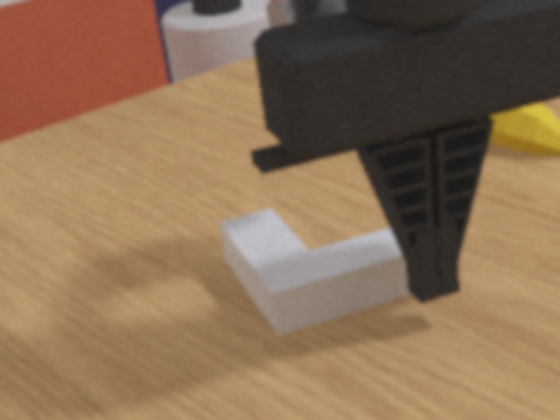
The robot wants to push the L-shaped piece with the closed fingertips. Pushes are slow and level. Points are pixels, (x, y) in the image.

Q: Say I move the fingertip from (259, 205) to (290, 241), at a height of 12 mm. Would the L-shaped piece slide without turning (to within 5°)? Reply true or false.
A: true
